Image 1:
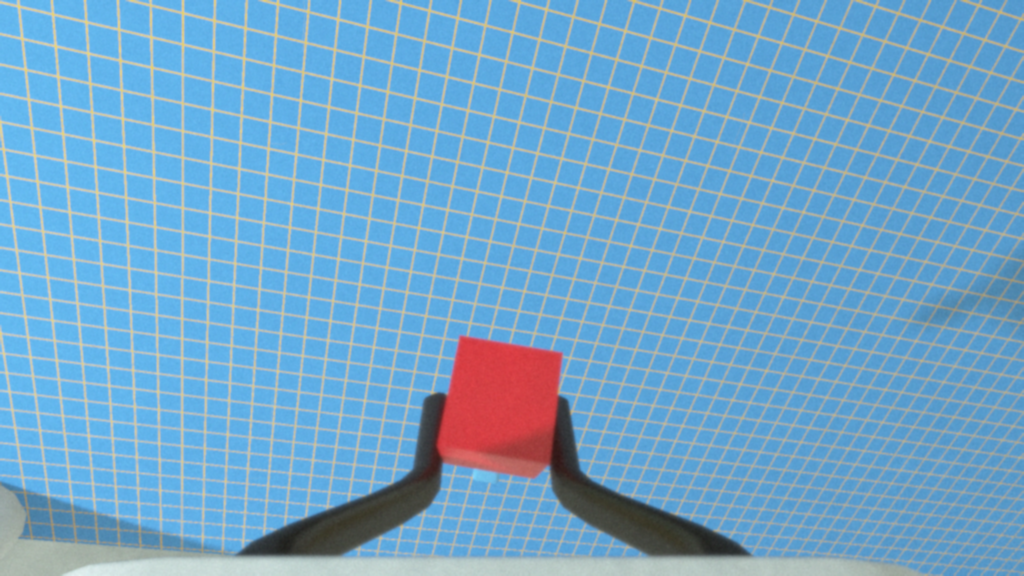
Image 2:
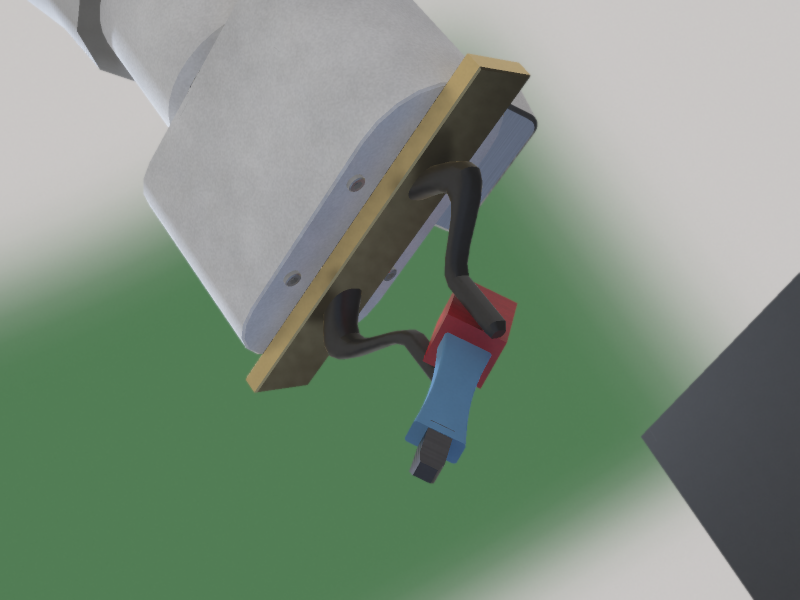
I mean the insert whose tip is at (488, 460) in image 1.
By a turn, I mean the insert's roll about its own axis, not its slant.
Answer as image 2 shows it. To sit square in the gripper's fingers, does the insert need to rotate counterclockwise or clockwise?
clockwise
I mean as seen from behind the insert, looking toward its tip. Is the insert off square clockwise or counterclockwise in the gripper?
clockwise
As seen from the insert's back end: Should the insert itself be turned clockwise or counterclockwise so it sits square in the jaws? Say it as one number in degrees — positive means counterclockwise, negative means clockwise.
9
